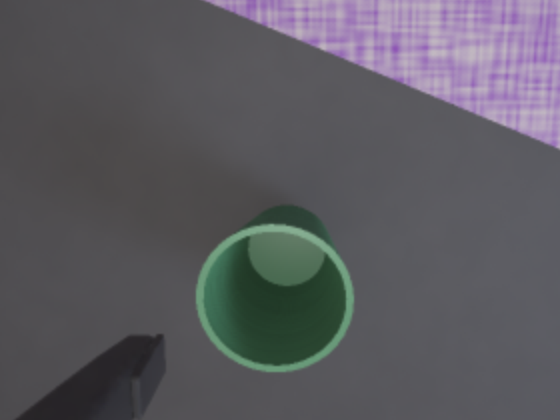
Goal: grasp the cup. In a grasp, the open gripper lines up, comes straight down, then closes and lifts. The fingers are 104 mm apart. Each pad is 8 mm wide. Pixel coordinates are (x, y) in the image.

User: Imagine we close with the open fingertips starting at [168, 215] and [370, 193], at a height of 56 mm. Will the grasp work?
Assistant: No.
